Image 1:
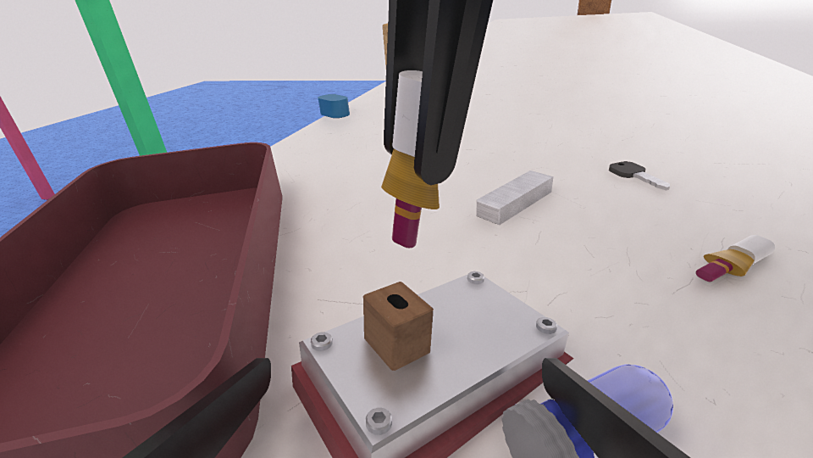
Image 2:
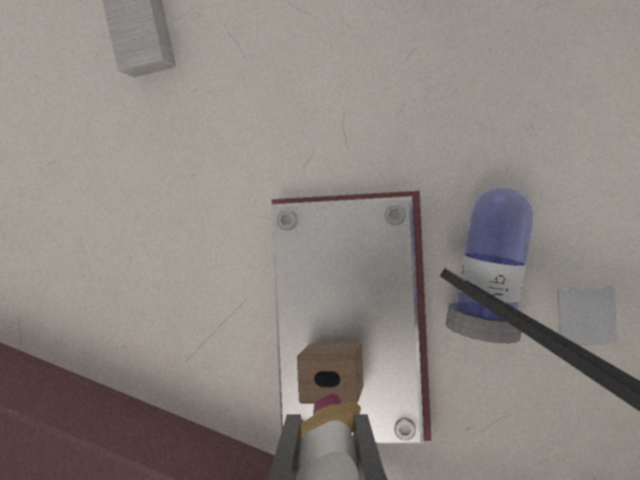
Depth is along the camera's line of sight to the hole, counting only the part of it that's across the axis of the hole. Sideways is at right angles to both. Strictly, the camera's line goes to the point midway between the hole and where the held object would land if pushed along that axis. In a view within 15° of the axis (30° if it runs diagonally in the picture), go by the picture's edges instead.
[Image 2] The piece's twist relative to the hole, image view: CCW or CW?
CCW
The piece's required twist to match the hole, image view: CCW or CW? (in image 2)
CW
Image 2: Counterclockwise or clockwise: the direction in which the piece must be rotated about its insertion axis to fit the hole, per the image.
clockwise
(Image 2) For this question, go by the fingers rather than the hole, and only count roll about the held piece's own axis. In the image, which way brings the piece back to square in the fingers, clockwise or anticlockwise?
clockwise
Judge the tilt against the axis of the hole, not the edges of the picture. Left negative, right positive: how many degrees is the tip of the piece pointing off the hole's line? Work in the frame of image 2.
-7.9°
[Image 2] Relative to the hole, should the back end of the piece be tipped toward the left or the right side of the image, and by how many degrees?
Toward the left side, 7.9 degrees
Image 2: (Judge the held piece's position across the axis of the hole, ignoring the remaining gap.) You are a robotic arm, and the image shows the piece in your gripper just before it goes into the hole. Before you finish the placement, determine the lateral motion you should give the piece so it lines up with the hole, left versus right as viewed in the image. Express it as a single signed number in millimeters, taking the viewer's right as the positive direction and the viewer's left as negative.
-3.3 mm
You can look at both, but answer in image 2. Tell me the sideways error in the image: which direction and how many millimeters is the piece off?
Right, 3.3 mm
